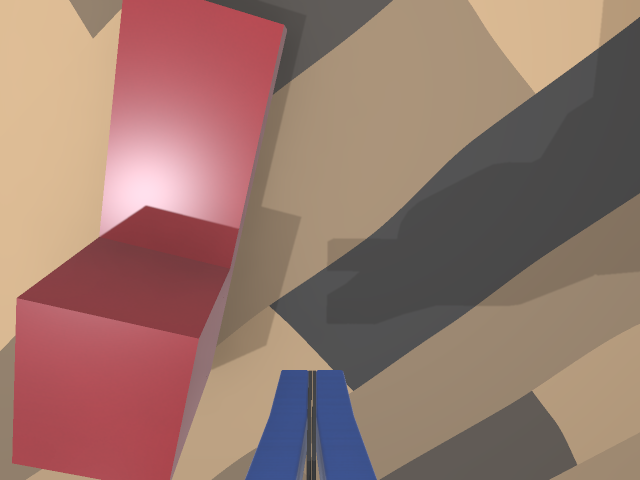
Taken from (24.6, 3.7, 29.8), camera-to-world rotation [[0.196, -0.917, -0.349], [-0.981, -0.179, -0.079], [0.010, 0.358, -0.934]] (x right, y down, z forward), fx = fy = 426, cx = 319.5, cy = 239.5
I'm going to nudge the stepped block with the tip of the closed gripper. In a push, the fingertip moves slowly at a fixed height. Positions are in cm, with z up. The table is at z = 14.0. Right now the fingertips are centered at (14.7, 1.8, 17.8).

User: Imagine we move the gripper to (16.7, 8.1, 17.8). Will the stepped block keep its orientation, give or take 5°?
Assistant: Yes.

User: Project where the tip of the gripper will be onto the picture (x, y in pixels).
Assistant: (133, 307)

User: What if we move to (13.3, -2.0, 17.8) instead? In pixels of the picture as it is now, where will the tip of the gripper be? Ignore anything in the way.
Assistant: (408, 431)

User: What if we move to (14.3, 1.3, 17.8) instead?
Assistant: (325, 396)

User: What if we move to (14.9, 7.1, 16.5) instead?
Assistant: (173, 336)

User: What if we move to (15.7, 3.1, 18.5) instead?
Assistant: (281, 370)

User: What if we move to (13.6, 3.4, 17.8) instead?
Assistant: (262, 404)

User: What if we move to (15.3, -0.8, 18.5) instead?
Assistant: (392, 397)
